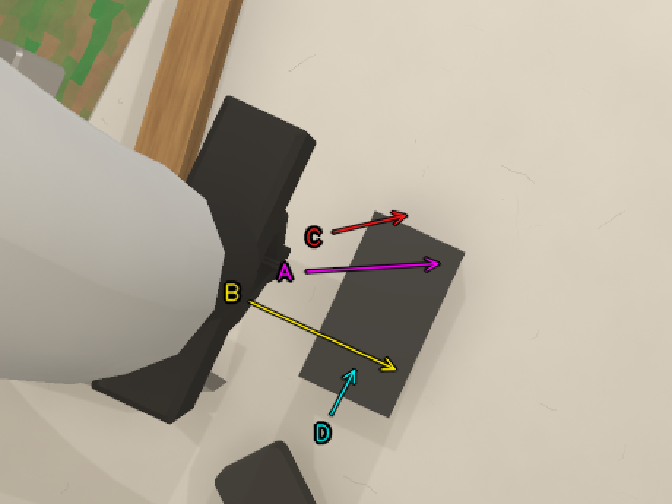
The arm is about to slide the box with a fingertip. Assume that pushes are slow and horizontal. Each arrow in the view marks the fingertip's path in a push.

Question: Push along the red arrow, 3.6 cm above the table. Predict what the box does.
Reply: It slides, and turns clockwise by about 25° (seen from above).

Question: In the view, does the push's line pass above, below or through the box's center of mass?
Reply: Above it

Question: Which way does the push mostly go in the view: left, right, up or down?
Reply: right

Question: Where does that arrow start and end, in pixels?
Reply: From [333, 232] to [405, 215]
